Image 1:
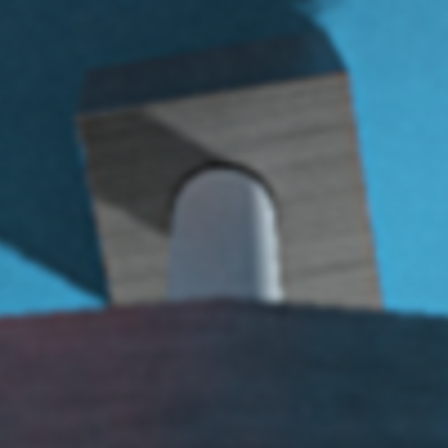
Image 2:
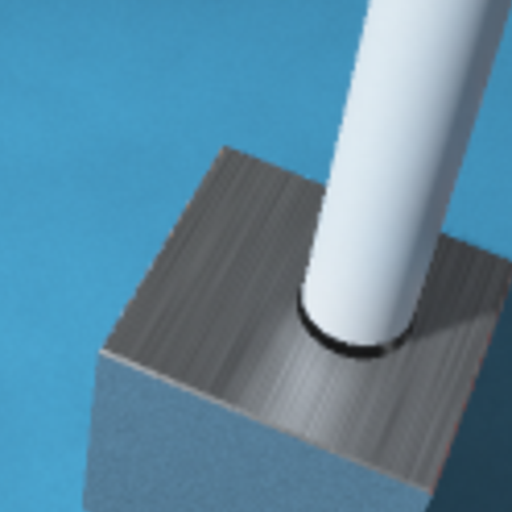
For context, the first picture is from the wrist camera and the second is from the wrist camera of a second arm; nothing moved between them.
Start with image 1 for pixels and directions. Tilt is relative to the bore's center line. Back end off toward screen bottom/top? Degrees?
Toward screen bottom, 2°
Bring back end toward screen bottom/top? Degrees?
Toward screen top, 2°
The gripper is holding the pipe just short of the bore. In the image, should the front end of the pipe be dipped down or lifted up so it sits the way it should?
down
